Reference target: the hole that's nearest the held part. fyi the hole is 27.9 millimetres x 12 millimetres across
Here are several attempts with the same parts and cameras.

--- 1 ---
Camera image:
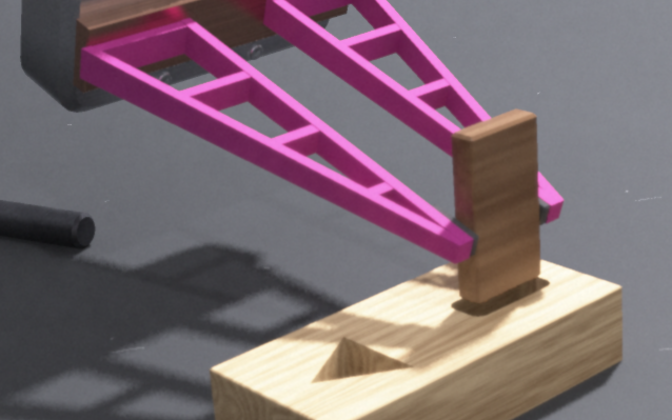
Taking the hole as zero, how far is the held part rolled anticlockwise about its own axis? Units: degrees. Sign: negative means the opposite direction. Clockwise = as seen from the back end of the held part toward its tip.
0.0
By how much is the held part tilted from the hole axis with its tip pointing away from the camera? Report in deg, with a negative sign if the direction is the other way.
0.0
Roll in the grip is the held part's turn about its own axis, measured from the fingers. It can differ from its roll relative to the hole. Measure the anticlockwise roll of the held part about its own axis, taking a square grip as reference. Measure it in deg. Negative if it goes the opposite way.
0.0
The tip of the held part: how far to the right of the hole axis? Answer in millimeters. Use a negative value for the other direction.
0.0

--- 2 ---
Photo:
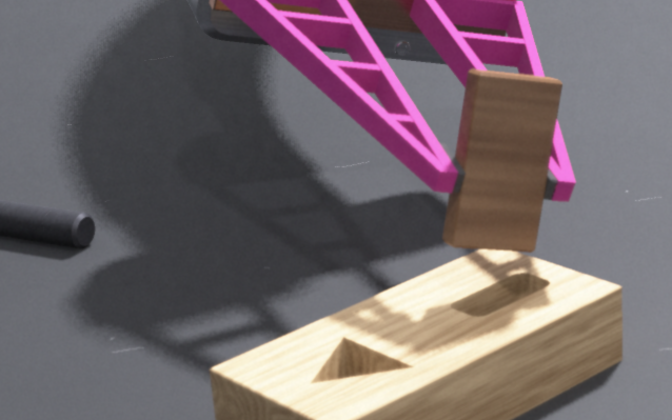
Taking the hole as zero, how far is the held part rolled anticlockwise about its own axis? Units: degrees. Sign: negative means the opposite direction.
-21.9
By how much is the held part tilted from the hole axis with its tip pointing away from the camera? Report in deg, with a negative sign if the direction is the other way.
-12.4
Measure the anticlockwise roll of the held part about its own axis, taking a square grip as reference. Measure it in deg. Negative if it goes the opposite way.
0.0
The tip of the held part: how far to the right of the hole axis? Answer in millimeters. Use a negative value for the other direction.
-2.7

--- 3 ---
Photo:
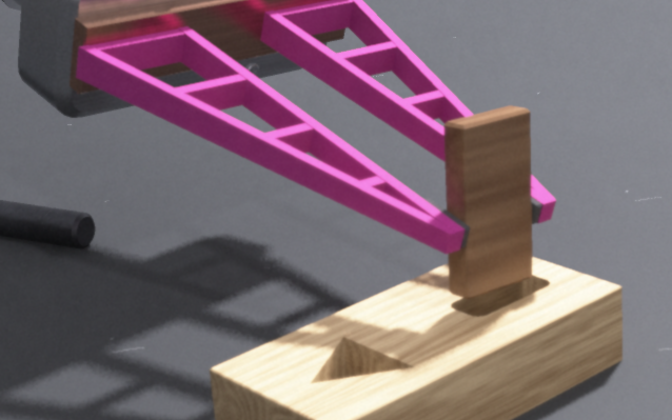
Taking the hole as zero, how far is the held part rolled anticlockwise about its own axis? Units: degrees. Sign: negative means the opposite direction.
-0.8
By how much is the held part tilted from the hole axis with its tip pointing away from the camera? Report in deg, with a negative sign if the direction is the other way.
-5.4
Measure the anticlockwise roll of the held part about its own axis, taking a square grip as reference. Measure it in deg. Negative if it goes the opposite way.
-0.8
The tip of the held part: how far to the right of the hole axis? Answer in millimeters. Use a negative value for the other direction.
-2.3
